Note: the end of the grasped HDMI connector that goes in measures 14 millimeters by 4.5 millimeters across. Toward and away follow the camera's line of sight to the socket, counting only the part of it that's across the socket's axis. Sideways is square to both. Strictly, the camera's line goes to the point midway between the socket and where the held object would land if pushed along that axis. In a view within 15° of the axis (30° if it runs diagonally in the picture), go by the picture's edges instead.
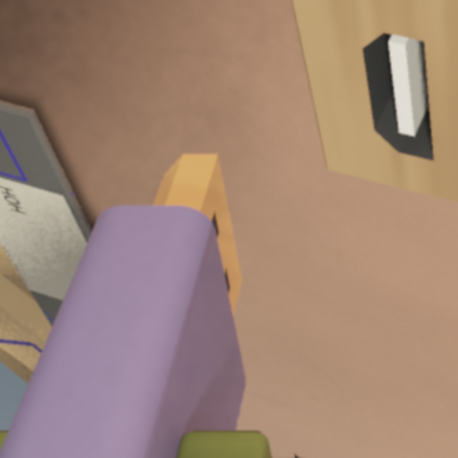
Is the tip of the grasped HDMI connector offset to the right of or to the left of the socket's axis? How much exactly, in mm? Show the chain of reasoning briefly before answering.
Tip at (203, 218), socket at (398, 98)
Gap along the axis ≈ 11.7 mm
Pushed straight in, it lands at (265, 112)
Its miss has a component of 111.2 px to the left
Scale that way ≈ 11.92 px/mm
Offset = 111.2 / 11.92 = 9.3 mm
Answer: Left, 9.3 mm
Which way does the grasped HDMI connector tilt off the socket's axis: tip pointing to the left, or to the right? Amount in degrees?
Left, 11°
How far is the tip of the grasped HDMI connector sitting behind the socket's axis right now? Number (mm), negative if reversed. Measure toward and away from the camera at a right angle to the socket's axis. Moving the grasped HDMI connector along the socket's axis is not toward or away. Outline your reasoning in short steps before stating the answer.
Tip at (203, 218), socket at (398, 98)
Gap along the axis ≈ 11.7 mm
Pushed straight in, it lands at (265, 112)
Its miss has a component of 74.1 px away from the viewer
Scale that way ≈ 6.73 px/mm
Offset = 74.1 / 6.73 = 11.0 mm
Answer: +11.0
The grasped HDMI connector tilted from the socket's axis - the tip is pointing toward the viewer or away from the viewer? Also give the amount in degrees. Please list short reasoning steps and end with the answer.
If it were straight, the grasped HDMI connector would be seen about 64° from end-on
It's seen about 45° from end-on
Its rear end leans 64 - 45 = 19° toward the viewer, so its tip points away from the viewer
Answer: Away, 19°
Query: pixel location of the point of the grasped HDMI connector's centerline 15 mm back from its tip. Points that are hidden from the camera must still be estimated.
(158, 368)
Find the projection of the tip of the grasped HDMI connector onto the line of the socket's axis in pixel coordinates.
(343, 213)
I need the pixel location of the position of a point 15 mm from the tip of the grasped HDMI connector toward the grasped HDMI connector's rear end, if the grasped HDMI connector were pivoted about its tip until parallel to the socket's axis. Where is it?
(106, 384)
